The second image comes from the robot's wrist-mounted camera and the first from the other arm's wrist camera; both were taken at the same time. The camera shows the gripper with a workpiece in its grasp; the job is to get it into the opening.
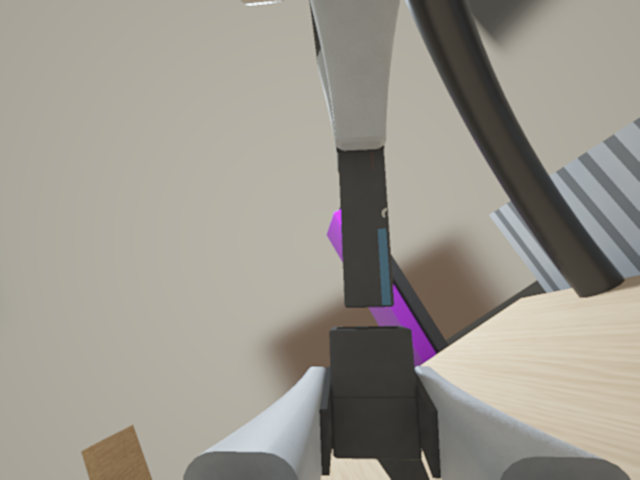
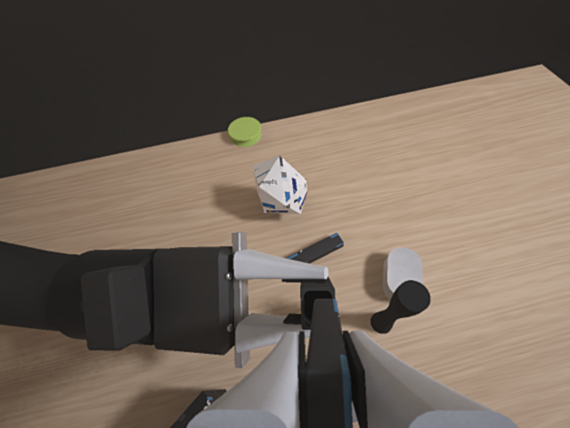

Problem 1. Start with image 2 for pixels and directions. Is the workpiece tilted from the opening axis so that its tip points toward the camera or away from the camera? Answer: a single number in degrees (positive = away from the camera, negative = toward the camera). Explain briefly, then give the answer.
Tip at (326, 313)
50 mm back along its center line: (327, 352)
If it were straight, that would be at (336, 352)
The difference has a component of 2.2 px toward the camera
At about 2.73 px/mm, that's 2.2 / 2.73 = 0.8 mm
Its rear end leans asin(0.8 / 50) = 1° that way, so its tip points away from the camera
=> 1
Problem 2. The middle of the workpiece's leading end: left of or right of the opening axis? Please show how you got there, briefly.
Tip at (326, 313), opening at (318, 308)
Gap along the axis ≈ 6.7 mm
Pushed straight in, it lands at (325, 309)
Its miss has a component of 6.5 px right
Scale that way ≈ 1.72 px/mm
Offset = 6.5 / 1.72 = 3.8 mm
=> Right
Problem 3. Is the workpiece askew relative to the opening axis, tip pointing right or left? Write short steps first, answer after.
Tip at (326, 313)
50 mm back along its center line: (327, 352)
If it were straight, that would be at (336, 352)
The difference has a component of 9.3 px left
At about 2.64 px/mm, that's 9.3 / 2.64 = 3.5 mm
Its rear end leans asin(3.5 / 50) = 4° that way, so its tip points right
=> Right
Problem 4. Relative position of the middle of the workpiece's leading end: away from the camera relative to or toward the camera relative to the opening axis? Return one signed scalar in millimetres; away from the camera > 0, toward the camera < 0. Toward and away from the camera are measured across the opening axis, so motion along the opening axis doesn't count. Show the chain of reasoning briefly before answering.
Image 2: tip at (326, 313), opening at (318, 308)
Image 1: tip at (368, 306), opening at (368, 327)
Let g be the gap along the axis, d the offset away from image 2's camera, and s the offset to the right in image 2
s ≈ 3.8 mm
In image 2 it looks 3.0 mm out along the axis: 0.27 g + 0.96 d - 0.04 s = 3.0
In image 1 it looks 6.9 mm out along the axis: 1.0 g + 0.01 d + 0.05 s = 6.9
Solving: g = 6.7 mm, d = 1.4 mm
=> 1.4
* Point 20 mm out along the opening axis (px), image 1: (364, 266)
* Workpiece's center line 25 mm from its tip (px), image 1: (364, 234)
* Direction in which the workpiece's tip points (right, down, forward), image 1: [0.03, 0.99, -0.15]
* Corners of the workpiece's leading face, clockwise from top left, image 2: (315, 299), (335, 299), (336, 327), (316, 326)
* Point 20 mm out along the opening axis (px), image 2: (320, 319)
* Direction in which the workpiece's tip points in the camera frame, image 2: [0.14, 0.06, 0.99]
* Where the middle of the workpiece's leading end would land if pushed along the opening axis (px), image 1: (369, 326)
